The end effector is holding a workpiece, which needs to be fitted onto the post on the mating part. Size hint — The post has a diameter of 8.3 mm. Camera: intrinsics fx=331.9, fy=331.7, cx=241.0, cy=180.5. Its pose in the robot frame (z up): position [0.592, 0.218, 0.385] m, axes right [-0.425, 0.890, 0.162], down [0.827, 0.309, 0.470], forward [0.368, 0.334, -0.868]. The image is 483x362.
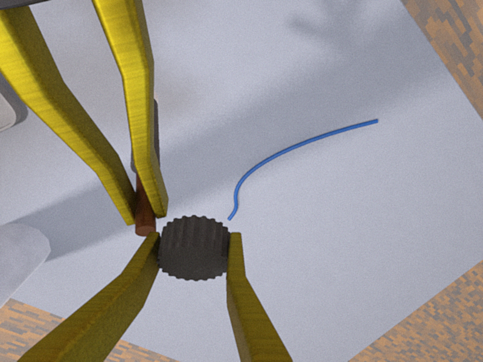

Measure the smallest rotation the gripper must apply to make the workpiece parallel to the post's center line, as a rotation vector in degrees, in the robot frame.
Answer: [-10, -1, 4]
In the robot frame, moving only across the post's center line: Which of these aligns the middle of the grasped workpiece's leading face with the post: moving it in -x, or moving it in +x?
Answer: +x
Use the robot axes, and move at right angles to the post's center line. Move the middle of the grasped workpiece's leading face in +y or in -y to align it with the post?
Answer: -y
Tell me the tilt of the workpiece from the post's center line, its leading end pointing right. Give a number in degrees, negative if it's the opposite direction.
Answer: 10
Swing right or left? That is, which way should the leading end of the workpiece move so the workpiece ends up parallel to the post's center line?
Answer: left
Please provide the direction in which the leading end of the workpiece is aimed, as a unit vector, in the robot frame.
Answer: [-0.36, -0.02, -0.93]
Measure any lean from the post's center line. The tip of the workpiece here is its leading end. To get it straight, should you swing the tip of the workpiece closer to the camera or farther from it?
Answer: closer
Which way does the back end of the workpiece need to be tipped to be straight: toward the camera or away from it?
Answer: The back end needs to be tipped away from the camera.
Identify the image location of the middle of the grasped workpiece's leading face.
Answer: [196, 235]
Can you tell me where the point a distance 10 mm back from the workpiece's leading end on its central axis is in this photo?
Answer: [194, 257]
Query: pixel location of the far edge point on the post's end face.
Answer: [146, 236]
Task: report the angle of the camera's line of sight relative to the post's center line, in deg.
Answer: 59°
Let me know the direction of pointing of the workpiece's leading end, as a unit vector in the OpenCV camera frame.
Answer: [-0.01, -0.74, 0.67]
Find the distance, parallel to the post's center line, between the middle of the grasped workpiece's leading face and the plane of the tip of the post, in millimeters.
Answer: 4.1 mm
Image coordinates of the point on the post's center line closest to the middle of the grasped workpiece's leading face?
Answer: [145, 240]
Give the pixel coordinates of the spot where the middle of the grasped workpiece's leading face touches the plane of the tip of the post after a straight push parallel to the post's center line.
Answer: [195, 226]
